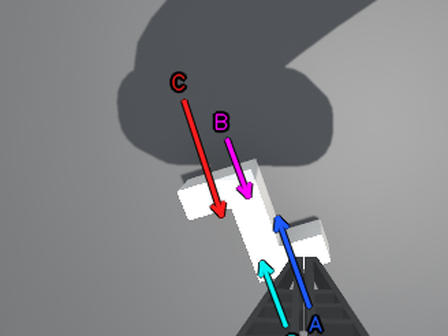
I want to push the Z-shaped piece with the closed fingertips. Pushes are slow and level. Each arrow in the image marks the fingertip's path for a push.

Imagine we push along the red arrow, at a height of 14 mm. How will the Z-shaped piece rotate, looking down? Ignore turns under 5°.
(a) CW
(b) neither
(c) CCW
c
